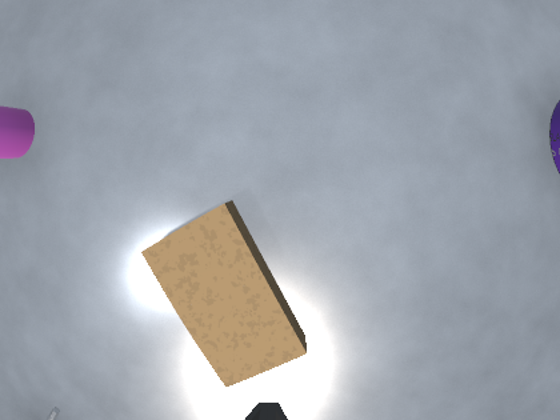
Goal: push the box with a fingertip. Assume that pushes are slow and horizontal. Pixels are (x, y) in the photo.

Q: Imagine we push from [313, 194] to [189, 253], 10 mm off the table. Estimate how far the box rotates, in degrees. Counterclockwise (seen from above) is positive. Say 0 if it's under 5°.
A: 40
